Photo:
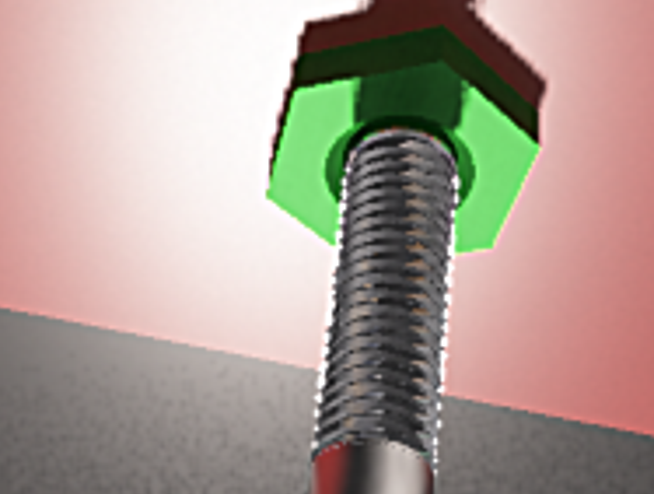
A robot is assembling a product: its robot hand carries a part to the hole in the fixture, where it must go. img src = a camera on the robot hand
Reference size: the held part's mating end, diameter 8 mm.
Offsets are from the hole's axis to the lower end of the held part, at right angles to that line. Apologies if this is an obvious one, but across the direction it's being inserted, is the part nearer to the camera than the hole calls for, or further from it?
nearer
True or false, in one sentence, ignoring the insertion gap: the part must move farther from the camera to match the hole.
True, it must move farther from the camera.
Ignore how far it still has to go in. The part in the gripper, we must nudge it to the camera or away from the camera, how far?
Away from the camera, 2.9 mm.
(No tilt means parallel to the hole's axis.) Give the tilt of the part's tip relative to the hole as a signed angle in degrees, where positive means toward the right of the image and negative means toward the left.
+3°
